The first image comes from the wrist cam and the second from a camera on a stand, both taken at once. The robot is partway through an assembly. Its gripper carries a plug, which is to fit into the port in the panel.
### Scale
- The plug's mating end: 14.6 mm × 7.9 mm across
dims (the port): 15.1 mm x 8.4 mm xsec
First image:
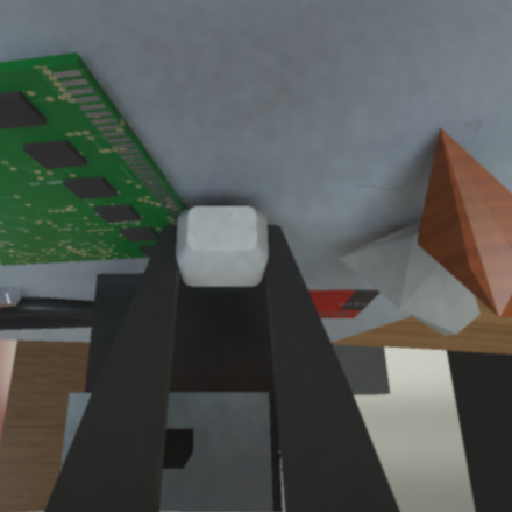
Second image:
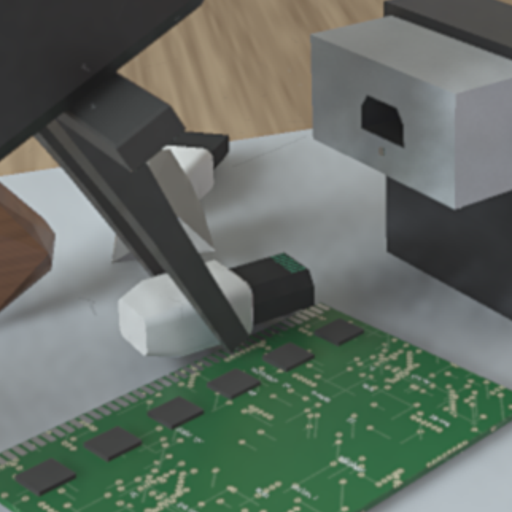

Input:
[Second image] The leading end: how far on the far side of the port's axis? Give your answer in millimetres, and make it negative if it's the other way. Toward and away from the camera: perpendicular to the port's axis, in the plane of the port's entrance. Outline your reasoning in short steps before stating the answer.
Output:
Leading end at [297, 276], port at [382, 119]
Gap along the axis ≈ 12.0 mm
Pushed straight in, it lands at [343, 260]
Its miss has a component of 78.2 px further from the camera
Scale that way ≈ 2.51 px/mm
Offset = 78.2 / 2.51 = 31.2 mm
So: +31.2
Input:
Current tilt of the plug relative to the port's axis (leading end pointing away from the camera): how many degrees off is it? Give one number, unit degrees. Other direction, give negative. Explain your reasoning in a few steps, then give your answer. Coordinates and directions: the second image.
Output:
If it were straight, the plug would be seen about 61° from end-on
It's seen about 64° from end-on
Its back end leans 64 - 61 = 3° further from the camera, so its leading end points nearer to the camera
So: -3
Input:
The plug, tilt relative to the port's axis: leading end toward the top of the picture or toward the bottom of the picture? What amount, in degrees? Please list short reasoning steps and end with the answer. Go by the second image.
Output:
Leading end at [297, 276]
30 mm back along its center line: [169, 315]
If it were straight, that would be at [173, 320]
The difference has a component of 5.3 px toward the top of the picture
At about 4.91 px/mm, that's 5.3 / 4.91 = 1.1 mm
Its back end leans asin(1.1 / 30) = 2° that way, so its leading end points toward the bottom of the picture
So: Down, 2°
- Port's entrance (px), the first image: [161, 448]
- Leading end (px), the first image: [222, 276]
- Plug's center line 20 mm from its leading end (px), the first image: [222, 254]
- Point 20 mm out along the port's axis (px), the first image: [146, 452]
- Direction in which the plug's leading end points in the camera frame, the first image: [0.00, 0.45, 0.89]
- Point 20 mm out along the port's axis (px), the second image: [301, 142]
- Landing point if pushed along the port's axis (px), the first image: [224, 287]
